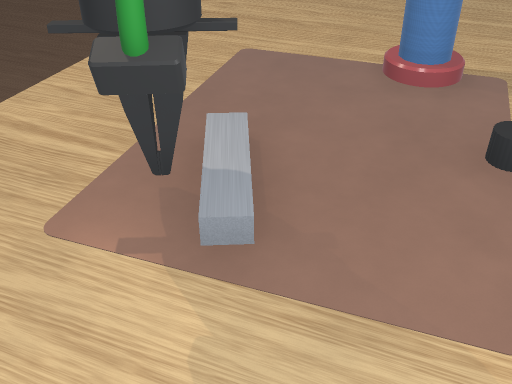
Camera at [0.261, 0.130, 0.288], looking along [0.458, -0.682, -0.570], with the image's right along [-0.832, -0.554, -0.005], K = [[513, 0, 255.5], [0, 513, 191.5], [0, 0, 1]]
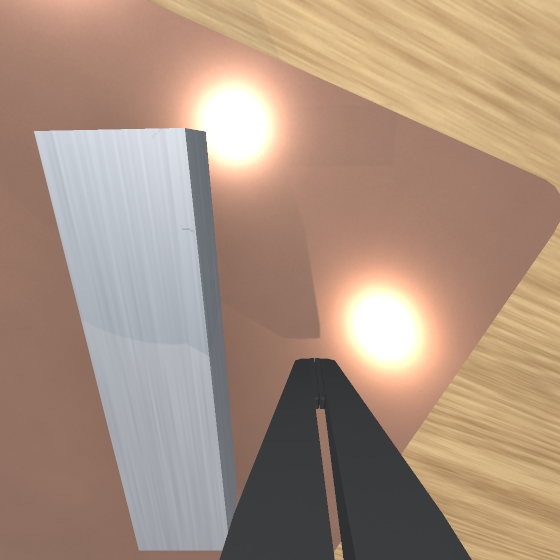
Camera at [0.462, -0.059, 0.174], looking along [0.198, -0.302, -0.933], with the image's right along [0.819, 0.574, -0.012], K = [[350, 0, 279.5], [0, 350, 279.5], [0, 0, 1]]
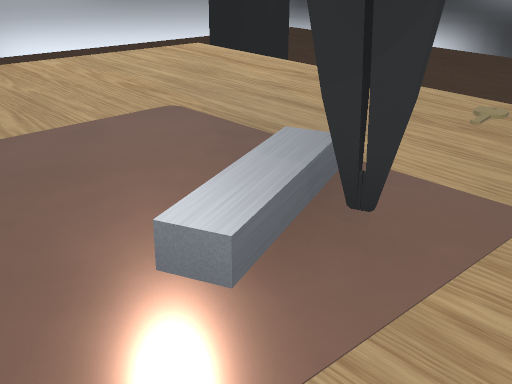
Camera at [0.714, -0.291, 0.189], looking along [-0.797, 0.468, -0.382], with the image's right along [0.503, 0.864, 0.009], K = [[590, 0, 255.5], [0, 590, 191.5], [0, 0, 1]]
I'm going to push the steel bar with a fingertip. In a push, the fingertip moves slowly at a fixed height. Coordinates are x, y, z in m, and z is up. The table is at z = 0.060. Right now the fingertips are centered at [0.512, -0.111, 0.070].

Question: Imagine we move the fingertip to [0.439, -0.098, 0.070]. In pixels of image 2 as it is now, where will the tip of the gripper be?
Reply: [145, 212]

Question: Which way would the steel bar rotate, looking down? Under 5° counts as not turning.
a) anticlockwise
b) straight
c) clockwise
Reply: a
